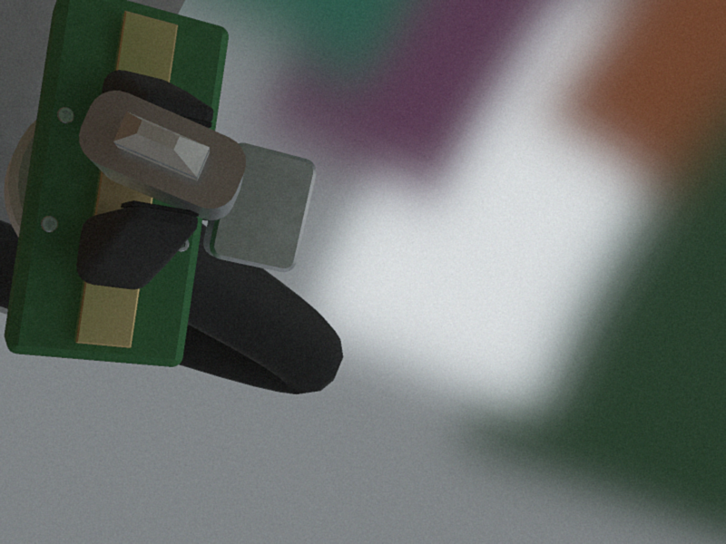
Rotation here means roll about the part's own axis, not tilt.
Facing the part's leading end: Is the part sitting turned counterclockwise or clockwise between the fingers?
clockwise
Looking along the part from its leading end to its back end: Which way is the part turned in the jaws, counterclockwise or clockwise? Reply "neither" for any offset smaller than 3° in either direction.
clockwise
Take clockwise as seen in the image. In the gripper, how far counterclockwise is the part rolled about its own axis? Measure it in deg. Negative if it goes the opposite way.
-14
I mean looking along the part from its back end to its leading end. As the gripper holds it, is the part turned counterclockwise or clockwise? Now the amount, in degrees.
14° counterclockwise
